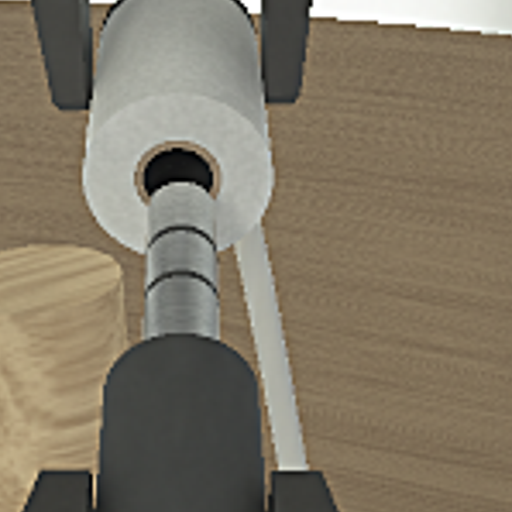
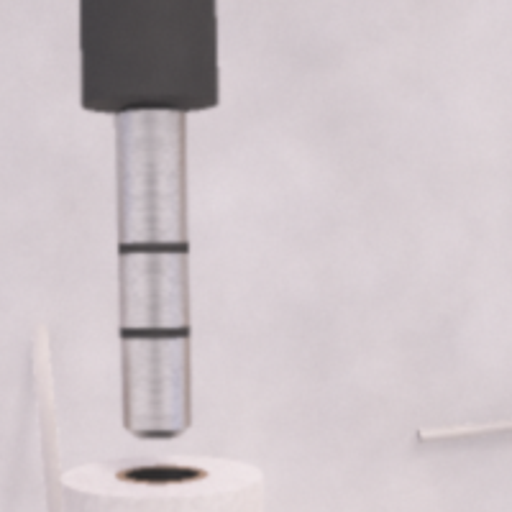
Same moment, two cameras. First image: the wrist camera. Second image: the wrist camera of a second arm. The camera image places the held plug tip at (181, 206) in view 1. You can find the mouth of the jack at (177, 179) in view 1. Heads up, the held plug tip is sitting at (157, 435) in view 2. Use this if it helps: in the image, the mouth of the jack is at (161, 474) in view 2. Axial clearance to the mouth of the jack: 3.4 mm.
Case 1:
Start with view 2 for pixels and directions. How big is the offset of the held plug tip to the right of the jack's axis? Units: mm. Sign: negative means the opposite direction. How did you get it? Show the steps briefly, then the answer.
Leading end at (157, 435), jack at (161, 474)
Gap along the axis ≈ 3.4 mm
Pushed straight in, it lands at (158, 472)
Its miss has a component of 3.4 px to the left
Scale that way ≈ 10.97 px/mm
Offset = 3.4 / 10.97 = 0.3 mm
Answer: -0.3
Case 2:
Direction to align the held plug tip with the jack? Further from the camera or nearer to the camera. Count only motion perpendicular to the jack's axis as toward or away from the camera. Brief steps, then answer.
View 2: leading end at (157, 435), jack at (161, 474)
View 1: leading end at (181, 206), jack at (177, 179)
Let g be the gap along the axis, d the offset away from view 2's camera, and s the offset to the right in view 2
s ≈ -0.3 mm
In view 2 it looks 3.6 mm out along the axis: 0.98 g + 0.2 d = 3.6
In view 1 it looks 2.6 mm out along the axis: 0.47 g + 0.88 d + 0.04 s = 2.6
Solving: g = 3.4 mm, d = 1.1 mm
Answer: Nearer
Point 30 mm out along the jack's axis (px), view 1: (176, 359)
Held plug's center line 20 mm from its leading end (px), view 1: (181, 324)
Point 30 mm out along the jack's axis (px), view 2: (154, 141)
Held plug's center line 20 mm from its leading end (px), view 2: (152, 214)
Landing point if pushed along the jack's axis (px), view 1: (181, 189)
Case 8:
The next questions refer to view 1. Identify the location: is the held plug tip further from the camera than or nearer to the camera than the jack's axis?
Further
